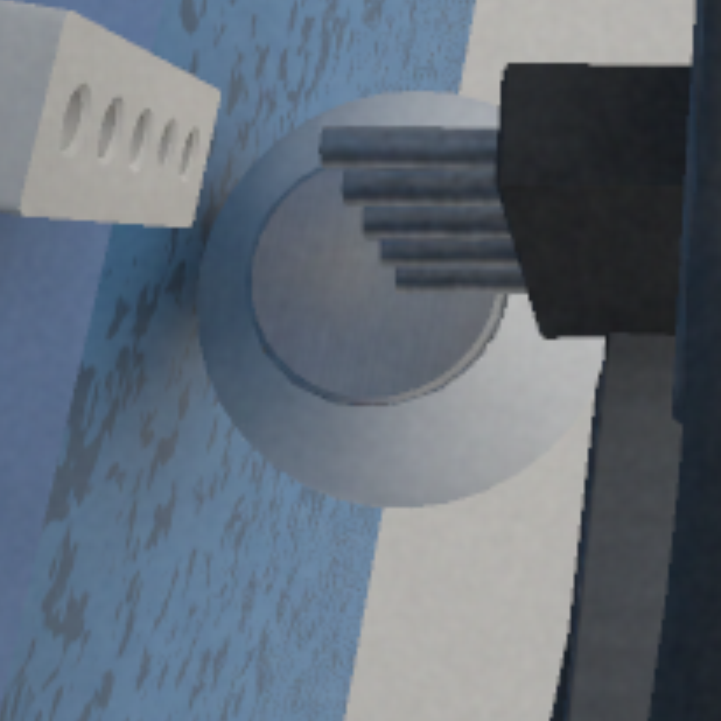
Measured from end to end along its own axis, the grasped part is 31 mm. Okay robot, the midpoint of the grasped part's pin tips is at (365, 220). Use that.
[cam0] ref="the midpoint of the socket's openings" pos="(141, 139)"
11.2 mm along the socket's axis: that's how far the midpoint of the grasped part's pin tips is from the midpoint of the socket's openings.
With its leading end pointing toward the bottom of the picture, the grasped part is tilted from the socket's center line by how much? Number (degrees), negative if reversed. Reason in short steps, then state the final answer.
Leading end at (365, 220)
10 mm back along its center line: (552, 220)
If it were straight, that would be at (550, 249)
The difference has a component of 28.7 px toward the top of the picture
At about 18.43 px/mm, that's 28.7 / 18.43 = 1.6 mm
Its rear end leans asin(1.6 / 10) = 9° that way, so its leading end points toward the bottom of the picture
Final answer: 9

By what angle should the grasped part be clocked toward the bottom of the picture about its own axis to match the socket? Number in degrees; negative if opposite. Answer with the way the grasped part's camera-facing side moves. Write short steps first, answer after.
Across its leading end, its midline runs from (363, 237) to (367, 203)
Matched to the socket, that would run from (365, 238) to (366, 202)
So it's rolled about 18° toward the top of the picture
Final answer: 18

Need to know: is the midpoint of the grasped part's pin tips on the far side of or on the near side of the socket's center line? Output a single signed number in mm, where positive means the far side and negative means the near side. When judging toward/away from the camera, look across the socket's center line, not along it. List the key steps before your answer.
Leading end at (365, 220), socket at (141, 139)
Gap along the axis ≈ 11.2 mm
Pushed straight in, it lands at (150, 186)
Its miss has a component of 18.4 px to the far side
Scale that way ≈ 5.43 px/mm
Offset = 18.4 / 5.43 = 3.4 mm
Final answer: 3.4

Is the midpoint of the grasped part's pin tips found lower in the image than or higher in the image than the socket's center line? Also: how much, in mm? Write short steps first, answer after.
Leading end at (365, 220), socket at (141, 139)
Gap along the axis ≈ 11.2 mm
Pushed straight in, it lands at (150, 186)
Its miss has a component of 44.9 px toward the bottom of the picture
Scale that way ≈ 19.57 px/mm
Offset = 44.9 / 19.57 = 2.3 mm
Final answer: Lower, 2.3 mm

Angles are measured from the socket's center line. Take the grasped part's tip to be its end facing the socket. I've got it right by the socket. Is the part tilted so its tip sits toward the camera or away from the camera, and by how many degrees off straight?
Tip away from the camera, 6°

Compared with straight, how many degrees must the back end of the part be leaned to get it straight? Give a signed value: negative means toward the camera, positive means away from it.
+6°

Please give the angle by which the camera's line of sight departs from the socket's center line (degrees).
75°

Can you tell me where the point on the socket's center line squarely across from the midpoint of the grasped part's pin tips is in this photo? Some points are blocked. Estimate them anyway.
(366, 176)

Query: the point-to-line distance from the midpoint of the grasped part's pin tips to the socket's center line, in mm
4.1 mm
